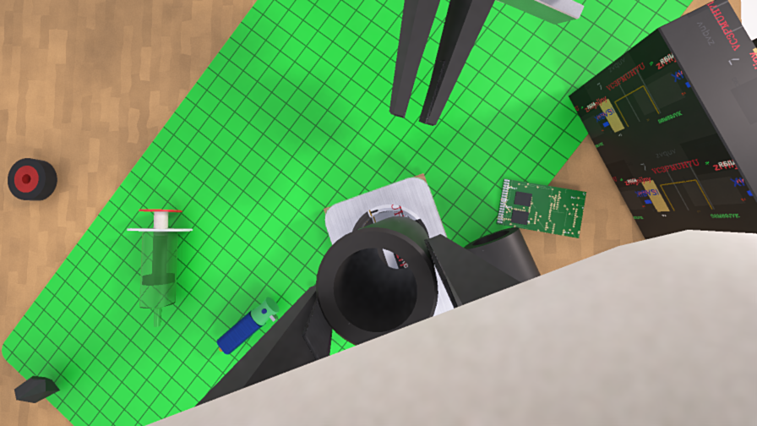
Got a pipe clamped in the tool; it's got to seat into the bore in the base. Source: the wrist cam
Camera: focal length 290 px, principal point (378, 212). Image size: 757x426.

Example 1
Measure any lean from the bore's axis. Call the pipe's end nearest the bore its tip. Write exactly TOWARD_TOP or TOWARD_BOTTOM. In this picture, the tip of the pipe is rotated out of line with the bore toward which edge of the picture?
TOWARD_TOP

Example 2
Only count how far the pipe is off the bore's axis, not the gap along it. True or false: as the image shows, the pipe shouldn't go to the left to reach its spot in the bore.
False

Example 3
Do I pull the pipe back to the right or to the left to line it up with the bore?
left

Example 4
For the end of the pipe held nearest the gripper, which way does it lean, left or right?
left

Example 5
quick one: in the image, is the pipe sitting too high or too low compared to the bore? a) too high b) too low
b

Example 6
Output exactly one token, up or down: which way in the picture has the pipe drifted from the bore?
down
